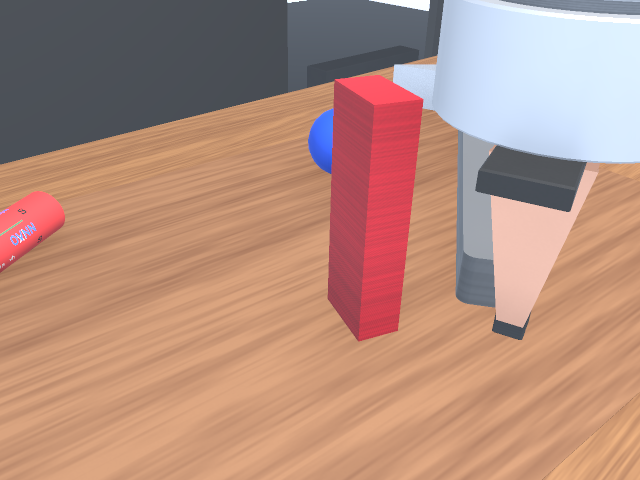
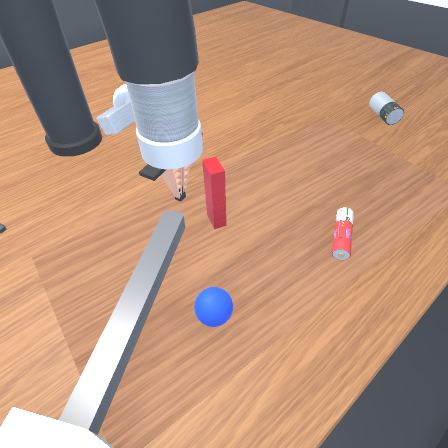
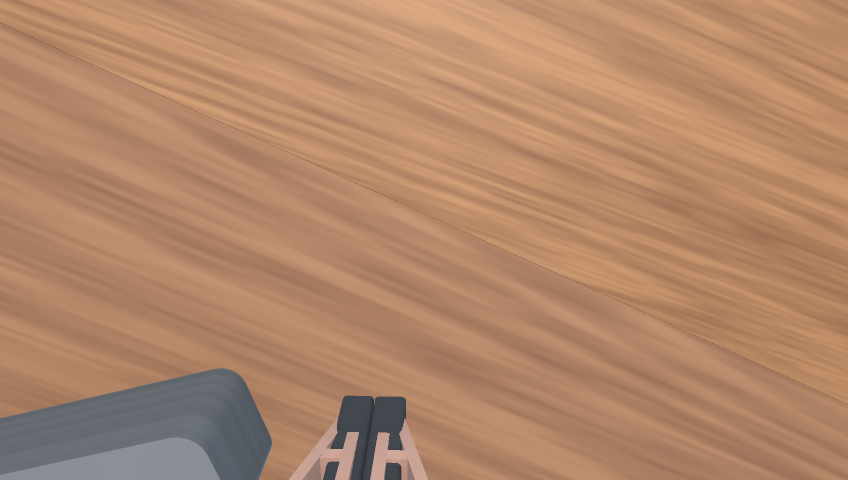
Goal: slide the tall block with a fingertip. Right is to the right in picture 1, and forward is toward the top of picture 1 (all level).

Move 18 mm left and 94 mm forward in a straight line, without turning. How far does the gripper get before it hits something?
About 27 mm
